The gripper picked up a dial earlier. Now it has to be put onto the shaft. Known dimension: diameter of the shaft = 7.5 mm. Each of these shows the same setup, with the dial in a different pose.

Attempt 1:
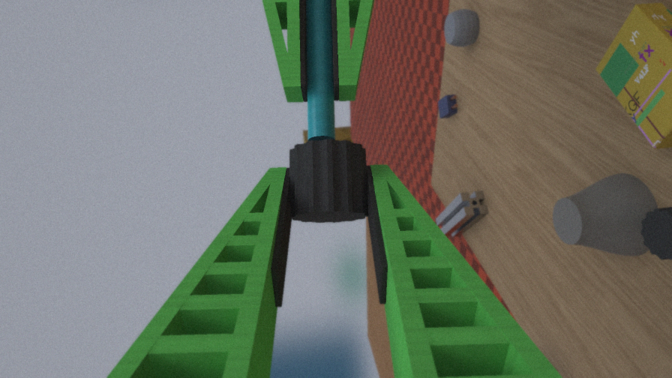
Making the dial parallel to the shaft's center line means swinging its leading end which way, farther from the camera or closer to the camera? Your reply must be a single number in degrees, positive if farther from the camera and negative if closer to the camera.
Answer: 0.0
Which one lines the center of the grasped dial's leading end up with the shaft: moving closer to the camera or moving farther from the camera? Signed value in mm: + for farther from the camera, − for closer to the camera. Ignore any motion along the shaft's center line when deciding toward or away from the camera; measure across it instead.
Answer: 0.1

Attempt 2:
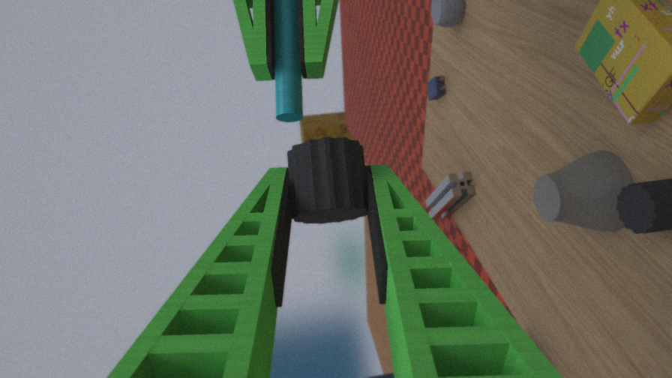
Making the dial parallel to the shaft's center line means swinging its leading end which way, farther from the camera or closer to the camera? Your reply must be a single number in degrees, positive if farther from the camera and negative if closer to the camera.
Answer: -4.2

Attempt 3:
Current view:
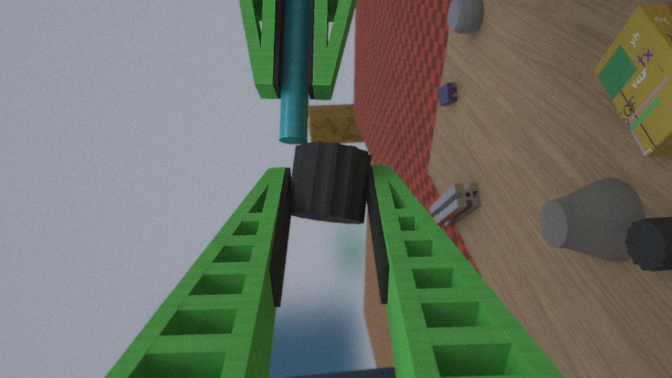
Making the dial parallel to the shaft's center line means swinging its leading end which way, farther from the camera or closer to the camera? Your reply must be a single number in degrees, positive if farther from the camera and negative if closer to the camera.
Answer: 0.6
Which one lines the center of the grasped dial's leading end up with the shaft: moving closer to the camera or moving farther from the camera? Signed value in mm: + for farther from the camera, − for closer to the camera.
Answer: -2.3

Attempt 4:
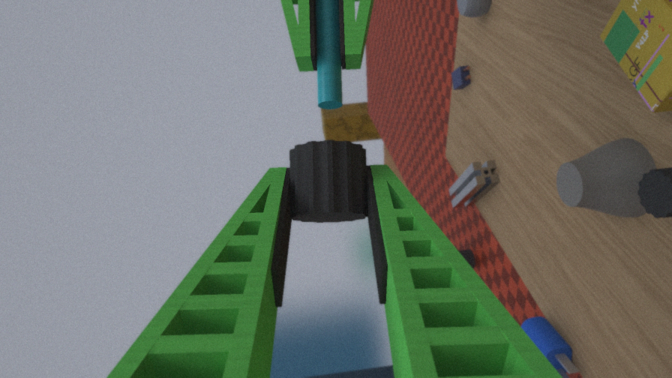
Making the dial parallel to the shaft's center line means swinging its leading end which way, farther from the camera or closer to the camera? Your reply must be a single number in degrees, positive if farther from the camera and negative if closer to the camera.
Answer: -2.1
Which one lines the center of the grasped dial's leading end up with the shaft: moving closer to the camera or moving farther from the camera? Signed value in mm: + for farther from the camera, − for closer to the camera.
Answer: 11.9

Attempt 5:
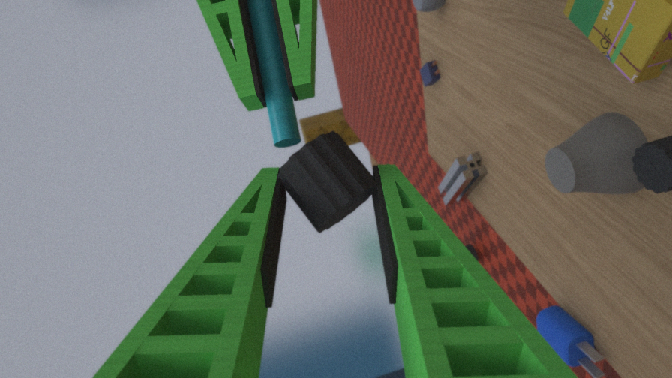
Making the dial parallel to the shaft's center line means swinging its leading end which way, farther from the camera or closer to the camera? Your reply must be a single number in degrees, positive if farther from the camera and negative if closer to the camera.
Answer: -3.8
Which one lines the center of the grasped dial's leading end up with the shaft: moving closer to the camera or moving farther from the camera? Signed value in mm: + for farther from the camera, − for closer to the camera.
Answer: 0.5

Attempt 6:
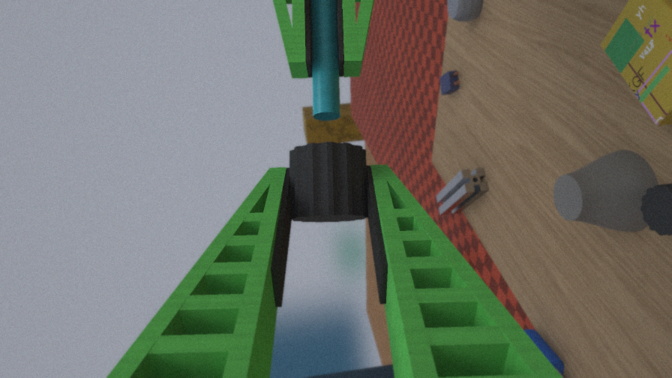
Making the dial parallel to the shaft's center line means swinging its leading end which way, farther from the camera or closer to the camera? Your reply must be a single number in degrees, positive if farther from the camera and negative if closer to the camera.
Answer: 0.0
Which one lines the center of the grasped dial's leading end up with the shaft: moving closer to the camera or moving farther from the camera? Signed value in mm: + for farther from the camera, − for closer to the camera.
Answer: 0.0

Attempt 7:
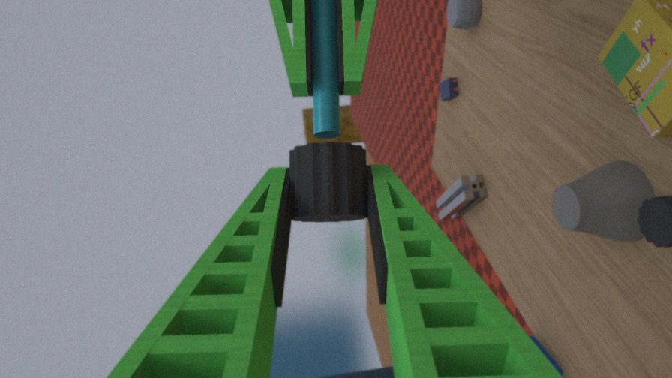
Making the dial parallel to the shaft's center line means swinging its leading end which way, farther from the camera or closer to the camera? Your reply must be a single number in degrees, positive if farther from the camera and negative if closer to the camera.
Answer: 0.0
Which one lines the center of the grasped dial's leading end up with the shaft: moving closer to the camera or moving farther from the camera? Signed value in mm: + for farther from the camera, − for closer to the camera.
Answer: 2.9

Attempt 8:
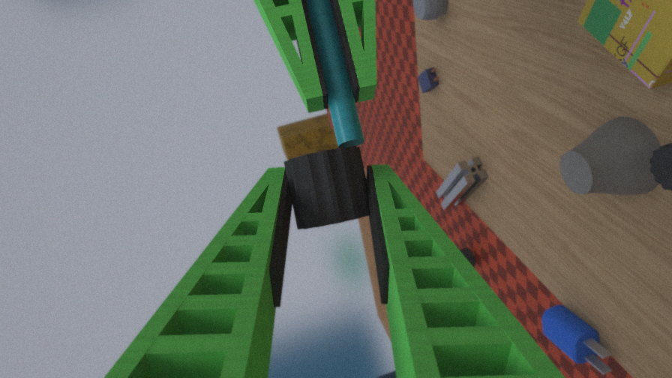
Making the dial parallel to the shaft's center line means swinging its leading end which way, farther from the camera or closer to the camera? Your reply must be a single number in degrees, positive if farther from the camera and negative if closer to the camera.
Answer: 9.6
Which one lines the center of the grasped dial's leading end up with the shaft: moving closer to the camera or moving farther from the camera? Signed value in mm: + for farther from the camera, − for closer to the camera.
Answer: 4.3
